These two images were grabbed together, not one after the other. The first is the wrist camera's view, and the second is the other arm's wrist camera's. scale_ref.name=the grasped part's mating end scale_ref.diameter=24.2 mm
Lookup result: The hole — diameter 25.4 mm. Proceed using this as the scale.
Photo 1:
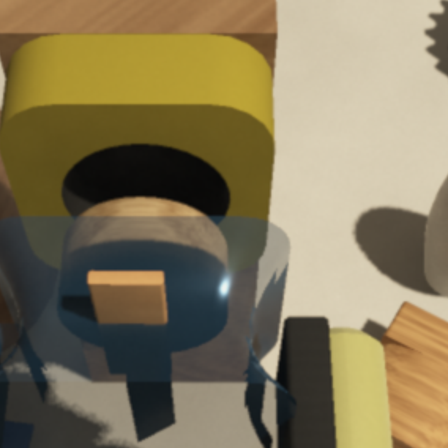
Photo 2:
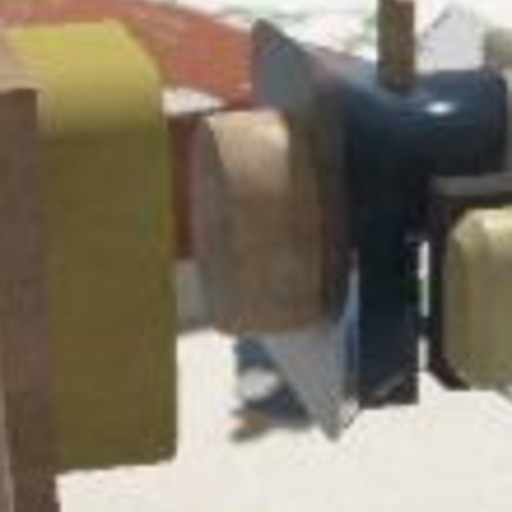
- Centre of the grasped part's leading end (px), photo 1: [146, 244]
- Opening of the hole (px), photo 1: [146, 199]
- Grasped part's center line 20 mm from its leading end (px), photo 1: [140, 366]
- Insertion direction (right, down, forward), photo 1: [0.00, -0.90, 0.43]
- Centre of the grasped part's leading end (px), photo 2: [210, 227]
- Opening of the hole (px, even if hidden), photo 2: [139, 228]
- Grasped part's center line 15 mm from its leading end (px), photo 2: [346, 216]
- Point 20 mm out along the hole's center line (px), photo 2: [322, 212]
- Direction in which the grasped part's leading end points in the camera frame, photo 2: [-0.98, 0.09, -0.15]
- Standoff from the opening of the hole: 7.7 mm
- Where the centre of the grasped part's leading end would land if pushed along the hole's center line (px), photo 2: [139, 234]
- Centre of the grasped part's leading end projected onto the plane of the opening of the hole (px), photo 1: [147, 201]
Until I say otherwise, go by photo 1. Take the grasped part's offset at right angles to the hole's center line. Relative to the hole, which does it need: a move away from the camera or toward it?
toward
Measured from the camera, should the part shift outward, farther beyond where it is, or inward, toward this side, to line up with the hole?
Inward
